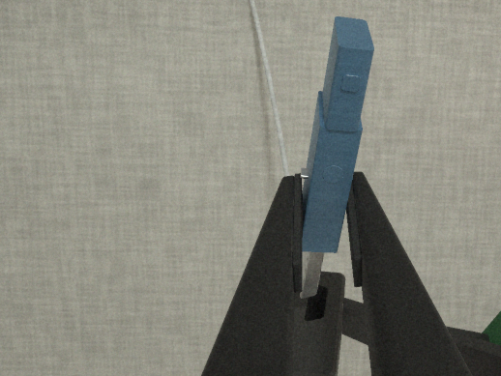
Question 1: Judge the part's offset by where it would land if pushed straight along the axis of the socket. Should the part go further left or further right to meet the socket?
right
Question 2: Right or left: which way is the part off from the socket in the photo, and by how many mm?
Left, 2.5 mm
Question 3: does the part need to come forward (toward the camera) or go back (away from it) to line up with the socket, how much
back, 2.6 mm
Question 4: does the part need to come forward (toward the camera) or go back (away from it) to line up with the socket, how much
back, 2.6 mm
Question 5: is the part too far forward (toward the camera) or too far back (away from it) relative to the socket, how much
too far forward, 2.6 mm
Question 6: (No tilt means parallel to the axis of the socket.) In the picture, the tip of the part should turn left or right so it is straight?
right
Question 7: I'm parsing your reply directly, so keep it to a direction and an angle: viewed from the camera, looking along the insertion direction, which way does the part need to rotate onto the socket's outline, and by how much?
clockwise 9°
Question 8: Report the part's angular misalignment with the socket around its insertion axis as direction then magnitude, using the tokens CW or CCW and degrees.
CCW 9
